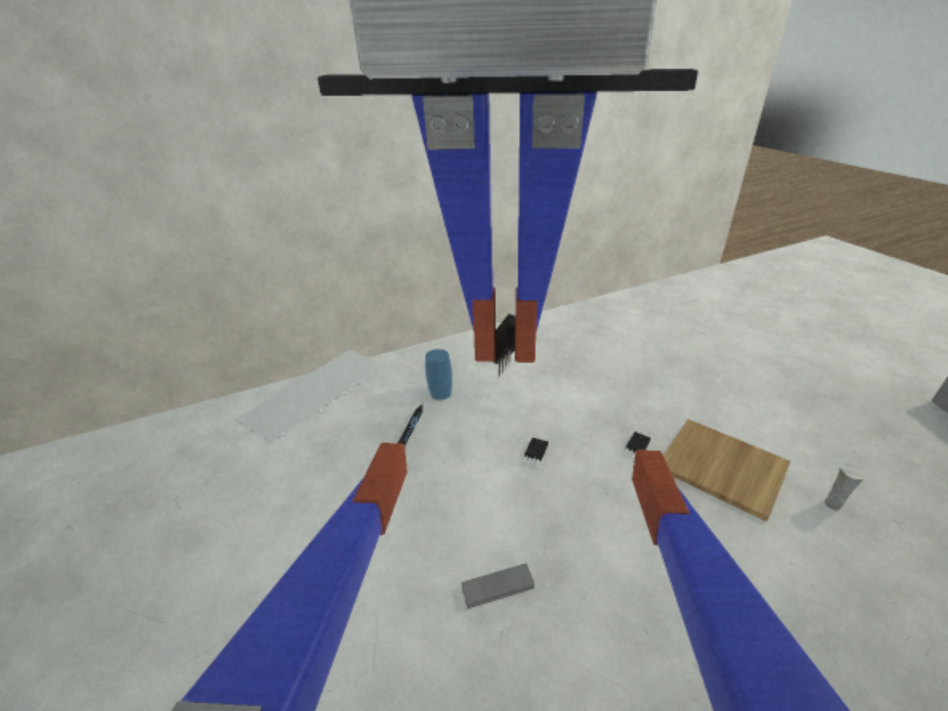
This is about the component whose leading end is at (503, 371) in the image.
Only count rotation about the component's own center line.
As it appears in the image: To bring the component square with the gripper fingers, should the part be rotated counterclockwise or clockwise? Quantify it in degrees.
27 deg counterclockwise
